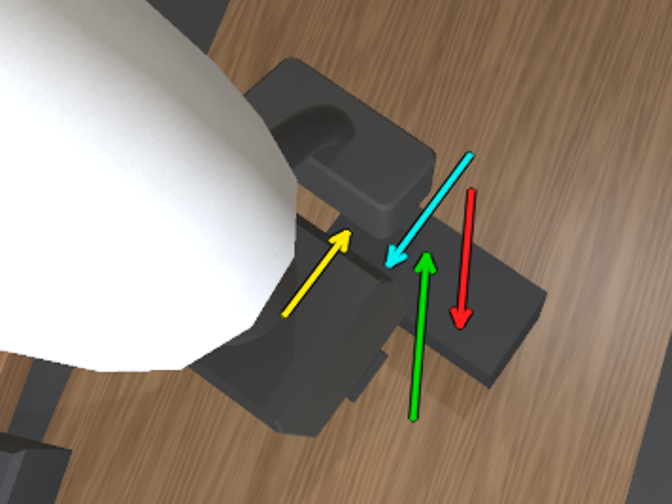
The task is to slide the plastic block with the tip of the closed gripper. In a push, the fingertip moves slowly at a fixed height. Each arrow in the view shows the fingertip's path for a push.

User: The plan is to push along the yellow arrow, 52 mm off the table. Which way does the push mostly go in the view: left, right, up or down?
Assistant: up

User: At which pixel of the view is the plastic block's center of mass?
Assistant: (433, 287)

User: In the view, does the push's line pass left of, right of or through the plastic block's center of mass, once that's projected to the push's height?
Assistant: Left of it

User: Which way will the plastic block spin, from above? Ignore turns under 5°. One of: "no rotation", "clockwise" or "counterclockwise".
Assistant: clockwise
